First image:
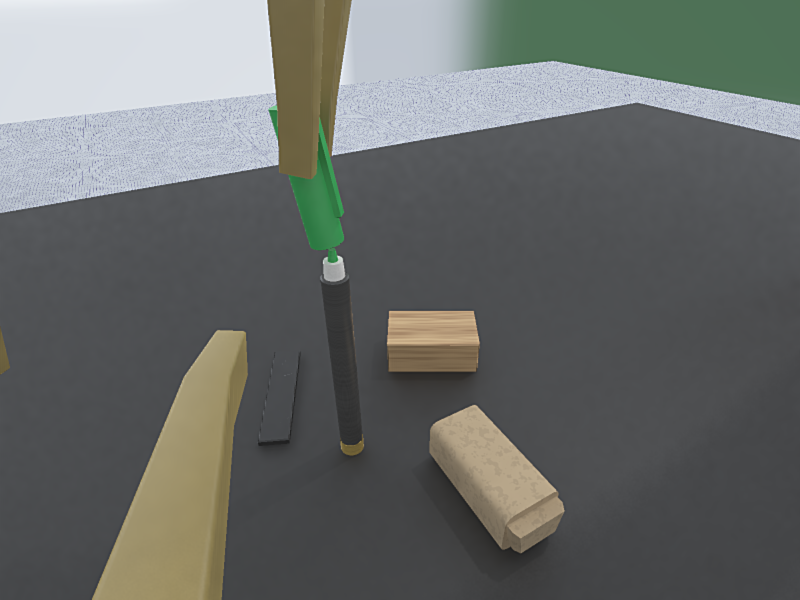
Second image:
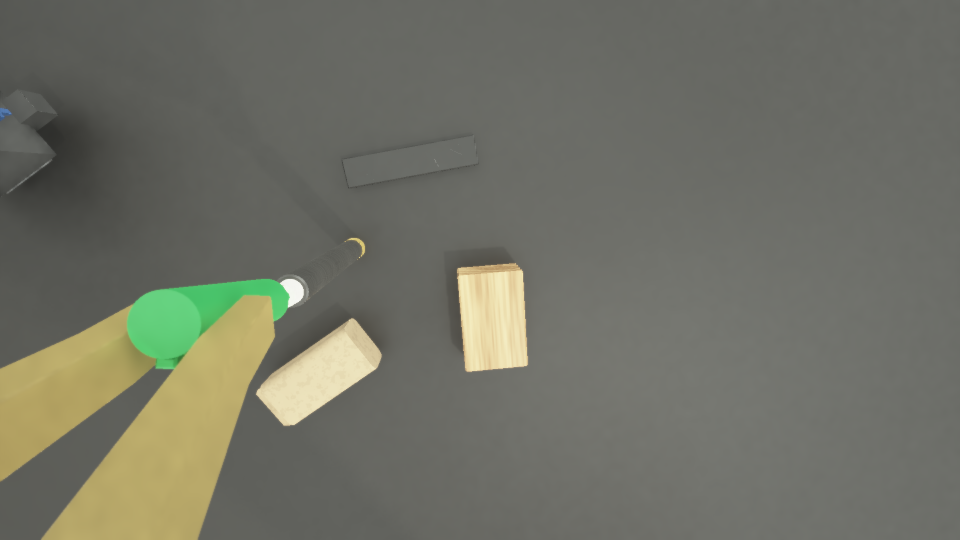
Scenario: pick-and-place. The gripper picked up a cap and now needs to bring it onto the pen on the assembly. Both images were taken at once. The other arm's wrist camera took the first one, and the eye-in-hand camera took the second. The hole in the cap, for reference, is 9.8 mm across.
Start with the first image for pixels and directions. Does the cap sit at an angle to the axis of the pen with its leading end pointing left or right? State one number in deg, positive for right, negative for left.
9
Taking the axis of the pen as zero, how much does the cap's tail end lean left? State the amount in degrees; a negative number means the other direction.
9
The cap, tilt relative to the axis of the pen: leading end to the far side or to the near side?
Near side
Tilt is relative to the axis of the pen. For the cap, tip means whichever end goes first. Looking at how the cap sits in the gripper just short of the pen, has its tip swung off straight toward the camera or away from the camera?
Its tip has swung 4° toward the camera.
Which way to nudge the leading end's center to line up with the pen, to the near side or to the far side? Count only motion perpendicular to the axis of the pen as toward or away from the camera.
Far side
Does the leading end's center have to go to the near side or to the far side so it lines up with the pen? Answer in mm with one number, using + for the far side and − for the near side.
1.4
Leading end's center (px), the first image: (327, 242)
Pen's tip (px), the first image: (331, 249)
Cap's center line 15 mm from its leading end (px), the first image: (316, 205)
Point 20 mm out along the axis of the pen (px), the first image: (326, 201)
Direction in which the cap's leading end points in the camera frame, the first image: [0.18, 0.83, 0.52]
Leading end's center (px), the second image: (266, 300)
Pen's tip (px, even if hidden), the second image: (277, 300)
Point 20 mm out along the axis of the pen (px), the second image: (249, 319)
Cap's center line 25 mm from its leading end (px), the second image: (227, 309)
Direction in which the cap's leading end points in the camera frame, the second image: [-0.09, -0.02, 1.00]
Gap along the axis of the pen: 3.9 mm
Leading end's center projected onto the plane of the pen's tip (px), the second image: (271, 297)
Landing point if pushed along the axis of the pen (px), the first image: (328, 251)
